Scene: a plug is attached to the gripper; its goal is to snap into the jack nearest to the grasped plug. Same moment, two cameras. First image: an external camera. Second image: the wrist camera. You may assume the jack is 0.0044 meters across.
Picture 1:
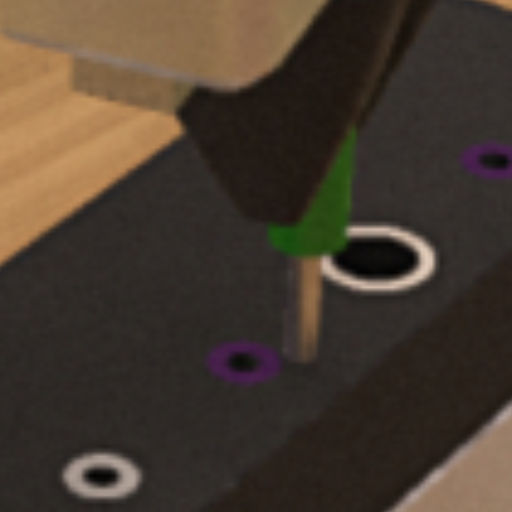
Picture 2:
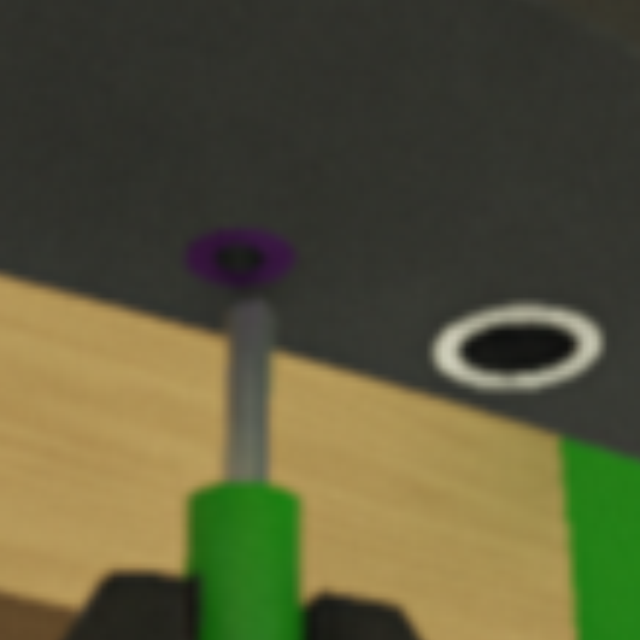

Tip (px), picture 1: [300, 356]
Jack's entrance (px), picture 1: [243, 362]
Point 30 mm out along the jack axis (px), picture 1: [252, 155]
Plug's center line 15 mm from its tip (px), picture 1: [306, 256]
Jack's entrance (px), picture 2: [239, 258]
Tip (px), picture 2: [250, 307]
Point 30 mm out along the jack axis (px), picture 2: [239, 608]
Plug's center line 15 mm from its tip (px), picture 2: [245, 468]
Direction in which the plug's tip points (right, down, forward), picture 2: [0.00, -0.95, 0.32]
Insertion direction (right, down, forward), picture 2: [-0.03, -0.94, 0.33]
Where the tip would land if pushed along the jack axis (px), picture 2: [250, 299]
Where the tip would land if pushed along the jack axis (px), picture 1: [299, 362]
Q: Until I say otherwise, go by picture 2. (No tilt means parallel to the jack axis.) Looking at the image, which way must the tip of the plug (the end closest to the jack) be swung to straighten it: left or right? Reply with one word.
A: left
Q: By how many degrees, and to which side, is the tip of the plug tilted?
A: 2° to the right
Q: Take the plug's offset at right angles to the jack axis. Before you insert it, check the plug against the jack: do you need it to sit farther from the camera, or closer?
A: Closer
